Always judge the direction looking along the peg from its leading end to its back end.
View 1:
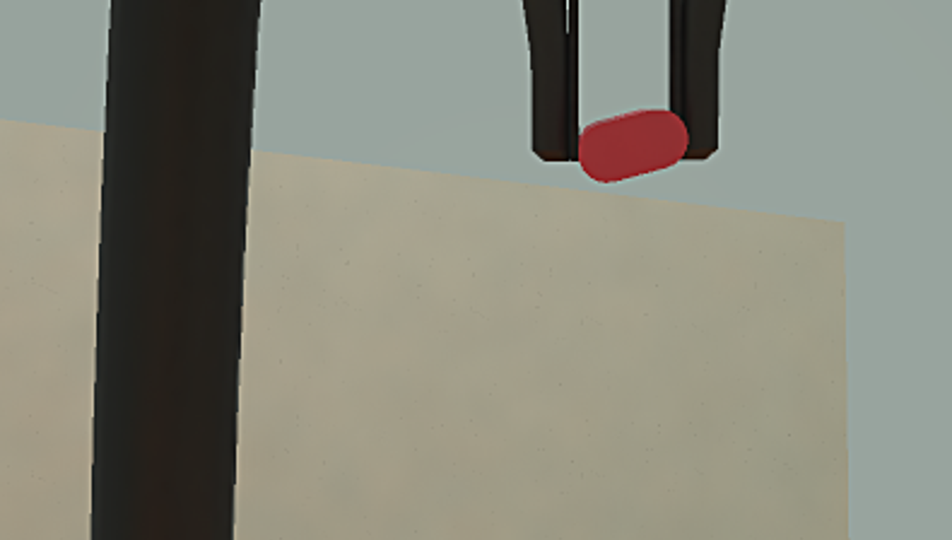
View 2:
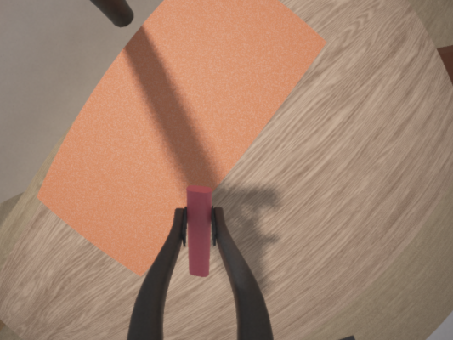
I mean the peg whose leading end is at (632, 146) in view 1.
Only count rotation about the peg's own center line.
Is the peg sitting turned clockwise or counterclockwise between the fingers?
counterclockwise
